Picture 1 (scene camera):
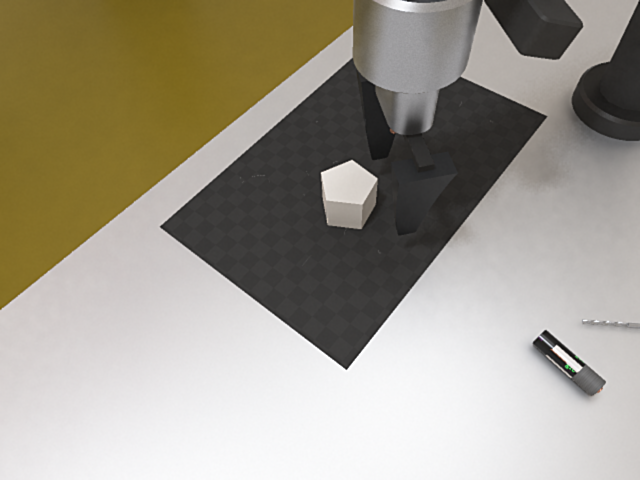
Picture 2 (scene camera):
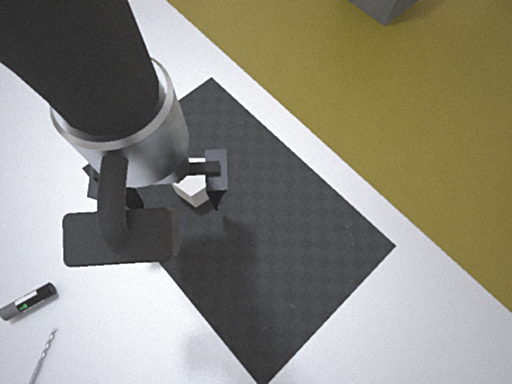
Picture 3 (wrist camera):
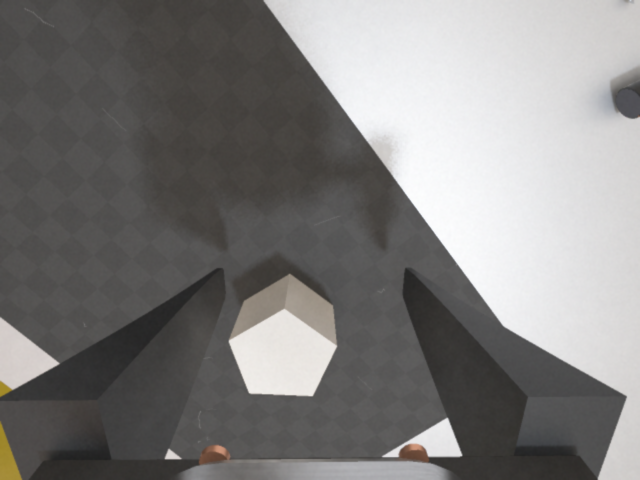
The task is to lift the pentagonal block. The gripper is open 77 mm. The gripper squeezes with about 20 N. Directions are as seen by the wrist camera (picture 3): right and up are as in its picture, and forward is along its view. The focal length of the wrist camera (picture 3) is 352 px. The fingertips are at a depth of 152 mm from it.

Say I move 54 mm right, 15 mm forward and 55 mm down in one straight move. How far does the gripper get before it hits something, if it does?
About 16 mm

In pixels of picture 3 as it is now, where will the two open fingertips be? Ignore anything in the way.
(348, 393) and (510, 392)
